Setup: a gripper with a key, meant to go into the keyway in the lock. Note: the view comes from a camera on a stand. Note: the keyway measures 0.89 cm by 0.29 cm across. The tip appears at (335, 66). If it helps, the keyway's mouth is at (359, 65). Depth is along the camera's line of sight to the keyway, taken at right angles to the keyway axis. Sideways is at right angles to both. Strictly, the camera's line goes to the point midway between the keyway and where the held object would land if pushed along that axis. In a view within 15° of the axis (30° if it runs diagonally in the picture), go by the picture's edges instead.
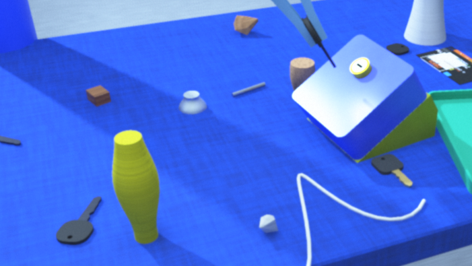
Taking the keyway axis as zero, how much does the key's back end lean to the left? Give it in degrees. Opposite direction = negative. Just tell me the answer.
0

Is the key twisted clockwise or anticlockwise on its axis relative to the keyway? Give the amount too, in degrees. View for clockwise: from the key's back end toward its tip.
Can't tell exactly from this view: probably between 39° clockwise and 1° anticlockwise. I'd look again from closer, or from another side.

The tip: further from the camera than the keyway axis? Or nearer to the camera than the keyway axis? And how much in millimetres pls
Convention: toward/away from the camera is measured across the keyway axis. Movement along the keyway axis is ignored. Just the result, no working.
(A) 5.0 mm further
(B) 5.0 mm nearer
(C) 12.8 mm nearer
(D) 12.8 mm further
B

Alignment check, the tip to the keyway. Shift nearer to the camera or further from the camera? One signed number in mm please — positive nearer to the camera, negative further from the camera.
-5.0

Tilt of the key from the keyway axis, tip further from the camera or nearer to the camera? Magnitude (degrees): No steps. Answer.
2° further

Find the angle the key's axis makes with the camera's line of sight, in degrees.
49

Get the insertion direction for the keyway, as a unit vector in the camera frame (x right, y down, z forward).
[0.42, 0.54, 0.73]

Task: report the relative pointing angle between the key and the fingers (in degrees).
18

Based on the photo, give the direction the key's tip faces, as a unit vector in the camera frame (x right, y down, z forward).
[0.40, 0.52, 0.75]

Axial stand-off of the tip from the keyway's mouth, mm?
18.9 mm

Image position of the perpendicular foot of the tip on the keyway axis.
(351, 52)

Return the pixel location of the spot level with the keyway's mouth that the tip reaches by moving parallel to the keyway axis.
(343, 80)

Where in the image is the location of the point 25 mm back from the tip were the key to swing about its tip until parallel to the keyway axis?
(323, 48)
